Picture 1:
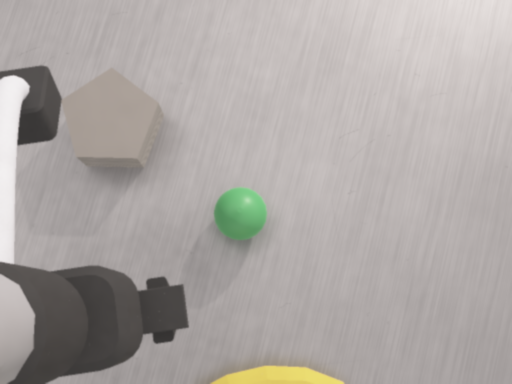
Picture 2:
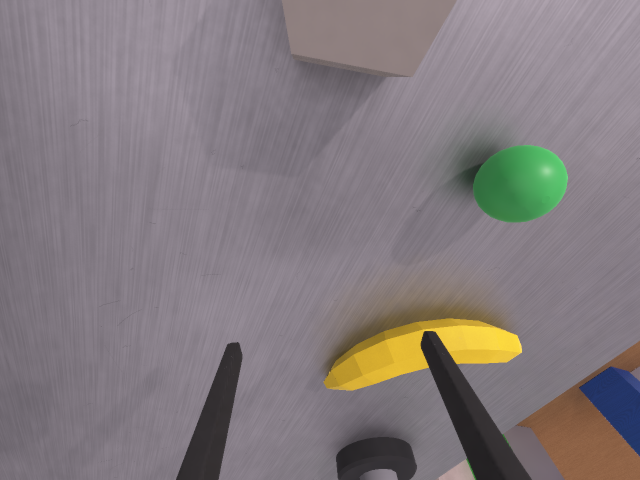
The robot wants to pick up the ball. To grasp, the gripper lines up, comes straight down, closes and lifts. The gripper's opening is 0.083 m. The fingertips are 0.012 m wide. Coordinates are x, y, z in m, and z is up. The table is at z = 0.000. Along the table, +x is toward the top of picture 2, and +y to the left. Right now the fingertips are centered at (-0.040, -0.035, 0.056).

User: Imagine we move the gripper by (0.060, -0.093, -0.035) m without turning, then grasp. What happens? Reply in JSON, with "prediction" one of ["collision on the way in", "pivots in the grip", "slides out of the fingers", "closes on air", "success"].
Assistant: {"prediction": "success"}

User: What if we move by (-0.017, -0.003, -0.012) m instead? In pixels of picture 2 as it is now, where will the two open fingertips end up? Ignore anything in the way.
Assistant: (255, 350) and (412, 340)
